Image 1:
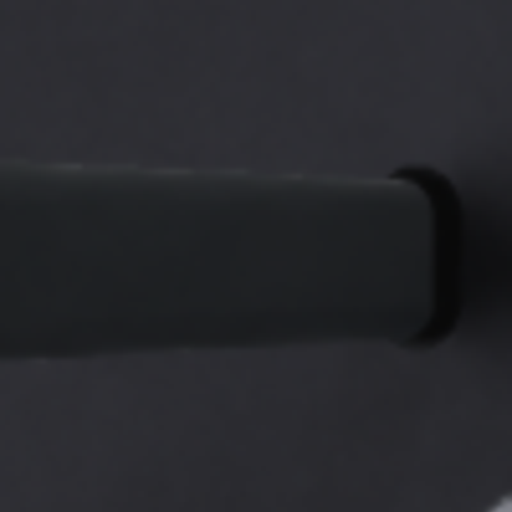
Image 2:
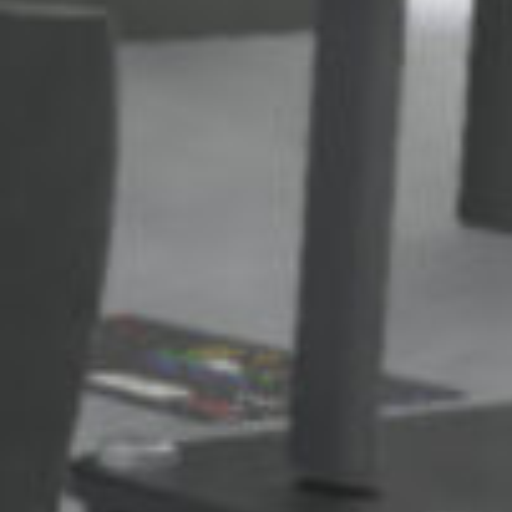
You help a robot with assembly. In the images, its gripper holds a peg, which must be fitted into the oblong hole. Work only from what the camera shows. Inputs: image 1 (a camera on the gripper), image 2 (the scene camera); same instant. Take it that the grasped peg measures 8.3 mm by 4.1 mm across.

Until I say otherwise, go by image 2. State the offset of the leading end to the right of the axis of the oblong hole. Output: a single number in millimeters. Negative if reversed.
0
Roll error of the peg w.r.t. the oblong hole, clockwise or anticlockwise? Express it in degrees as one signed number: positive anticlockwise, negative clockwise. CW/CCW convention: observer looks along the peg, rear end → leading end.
0
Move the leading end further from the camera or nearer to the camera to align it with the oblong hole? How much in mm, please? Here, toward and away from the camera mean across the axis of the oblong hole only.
0 mm
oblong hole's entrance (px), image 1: (416, 258)
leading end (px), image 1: (401, 260)
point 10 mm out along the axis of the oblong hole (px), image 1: (312, 258)
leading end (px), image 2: (330, 467)
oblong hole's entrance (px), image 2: (330, 487)
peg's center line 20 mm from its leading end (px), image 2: (347, 217)
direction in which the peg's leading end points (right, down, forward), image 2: [-0.08, 0.99, 0.11]
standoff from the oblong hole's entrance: 2 mm
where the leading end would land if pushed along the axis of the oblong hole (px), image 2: (329, 487)
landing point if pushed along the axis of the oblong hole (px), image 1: (416, 260)
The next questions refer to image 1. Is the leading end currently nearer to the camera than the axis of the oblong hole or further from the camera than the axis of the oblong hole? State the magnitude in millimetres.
0 mm
